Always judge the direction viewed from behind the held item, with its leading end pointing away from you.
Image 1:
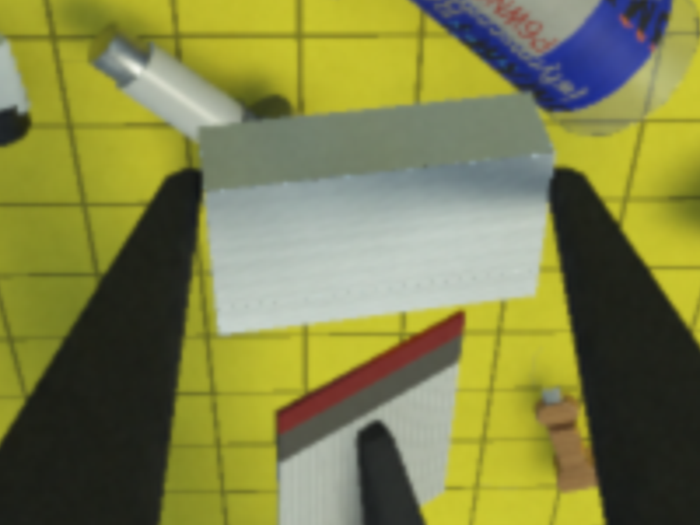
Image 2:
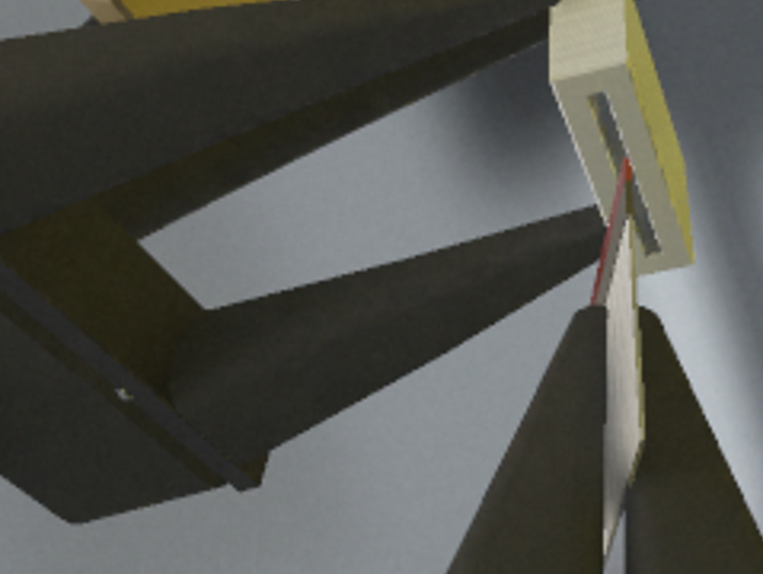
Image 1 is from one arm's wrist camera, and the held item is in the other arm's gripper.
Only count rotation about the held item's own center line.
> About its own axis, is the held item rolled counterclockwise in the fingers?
No
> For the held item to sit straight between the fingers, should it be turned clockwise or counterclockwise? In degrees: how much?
8° counterclockwise
